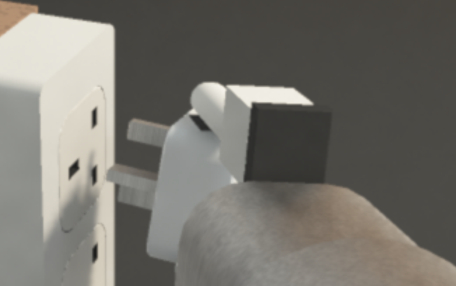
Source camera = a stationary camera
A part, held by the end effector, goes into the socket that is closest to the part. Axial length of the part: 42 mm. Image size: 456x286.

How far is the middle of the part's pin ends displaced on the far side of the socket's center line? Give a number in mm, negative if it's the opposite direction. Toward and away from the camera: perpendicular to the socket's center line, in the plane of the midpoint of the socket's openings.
0
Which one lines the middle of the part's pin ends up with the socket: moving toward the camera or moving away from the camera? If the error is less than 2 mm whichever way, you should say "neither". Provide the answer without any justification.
neither
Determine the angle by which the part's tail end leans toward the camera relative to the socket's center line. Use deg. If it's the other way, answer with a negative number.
-6
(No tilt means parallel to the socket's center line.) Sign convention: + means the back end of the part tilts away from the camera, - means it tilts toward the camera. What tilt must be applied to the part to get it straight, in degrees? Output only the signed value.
-6
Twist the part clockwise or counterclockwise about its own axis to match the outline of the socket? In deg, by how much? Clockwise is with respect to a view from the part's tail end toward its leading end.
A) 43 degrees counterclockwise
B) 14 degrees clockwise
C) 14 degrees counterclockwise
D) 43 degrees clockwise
C
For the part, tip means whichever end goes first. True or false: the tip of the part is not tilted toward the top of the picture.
False
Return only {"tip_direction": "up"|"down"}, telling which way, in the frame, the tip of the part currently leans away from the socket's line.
{"tip_direction": "up"}
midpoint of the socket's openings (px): [83, 159]
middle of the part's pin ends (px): [116, 166]
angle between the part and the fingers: 65 degrees
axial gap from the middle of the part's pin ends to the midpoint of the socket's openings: 12 mm
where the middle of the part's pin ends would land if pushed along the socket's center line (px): [82, 159]
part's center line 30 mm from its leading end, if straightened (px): [203, 184]
